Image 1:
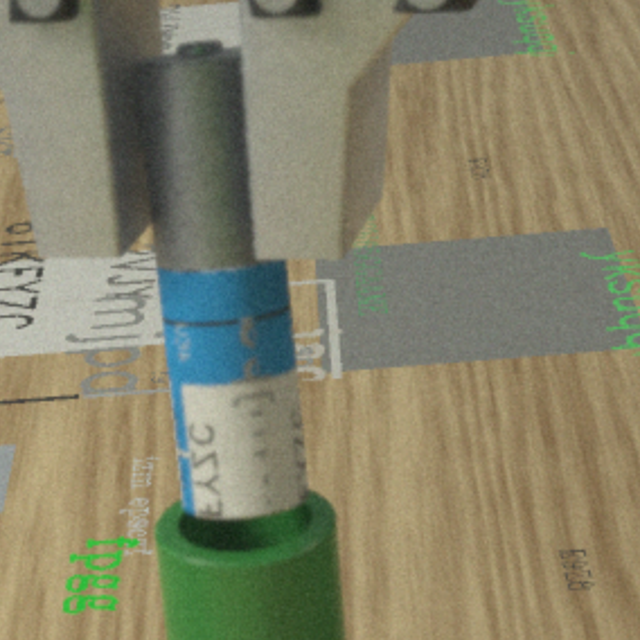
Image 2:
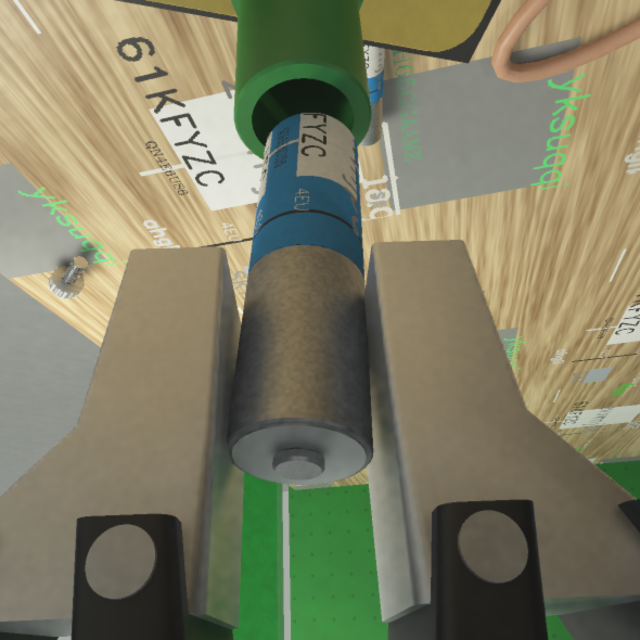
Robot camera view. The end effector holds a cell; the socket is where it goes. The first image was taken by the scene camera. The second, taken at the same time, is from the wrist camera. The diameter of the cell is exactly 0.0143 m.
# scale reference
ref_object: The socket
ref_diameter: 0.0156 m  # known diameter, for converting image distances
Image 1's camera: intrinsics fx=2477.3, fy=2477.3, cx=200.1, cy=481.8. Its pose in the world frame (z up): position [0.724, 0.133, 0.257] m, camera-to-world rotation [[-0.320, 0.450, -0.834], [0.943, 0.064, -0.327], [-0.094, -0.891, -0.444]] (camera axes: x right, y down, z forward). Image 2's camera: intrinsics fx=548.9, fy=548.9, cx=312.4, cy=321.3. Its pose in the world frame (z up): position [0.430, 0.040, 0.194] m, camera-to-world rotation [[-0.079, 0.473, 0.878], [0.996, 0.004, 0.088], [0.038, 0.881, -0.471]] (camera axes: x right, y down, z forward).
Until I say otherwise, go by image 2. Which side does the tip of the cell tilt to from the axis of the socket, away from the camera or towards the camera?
Away
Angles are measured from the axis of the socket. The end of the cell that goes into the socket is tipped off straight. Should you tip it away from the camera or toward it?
toward
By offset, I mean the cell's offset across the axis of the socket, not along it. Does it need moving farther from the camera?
No.
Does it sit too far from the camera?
Yes.
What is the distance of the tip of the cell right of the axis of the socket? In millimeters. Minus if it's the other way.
1
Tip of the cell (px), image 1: (246, 502)
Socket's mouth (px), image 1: (245, 519)
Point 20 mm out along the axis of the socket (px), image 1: (229, 360)
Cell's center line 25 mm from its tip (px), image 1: (223, 283)
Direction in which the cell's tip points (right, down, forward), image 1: [0.10, 0.96, 0.26]
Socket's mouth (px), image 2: (303, 122)
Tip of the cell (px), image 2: (311, 154)
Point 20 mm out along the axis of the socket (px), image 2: (307, 227)
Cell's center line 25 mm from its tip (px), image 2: (306, 271)
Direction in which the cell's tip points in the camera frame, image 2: [0.02, -0.78, 0.63]
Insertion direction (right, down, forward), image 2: [-0.04, -0.88, 0.47]
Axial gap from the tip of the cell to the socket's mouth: 4 mm
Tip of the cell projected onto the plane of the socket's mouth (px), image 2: (310, 136)
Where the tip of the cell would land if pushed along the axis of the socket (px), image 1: (249, 532)
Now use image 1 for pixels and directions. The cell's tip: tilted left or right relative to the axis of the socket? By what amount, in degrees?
0°
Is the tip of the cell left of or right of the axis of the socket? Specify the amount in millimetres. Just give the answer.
0 mm
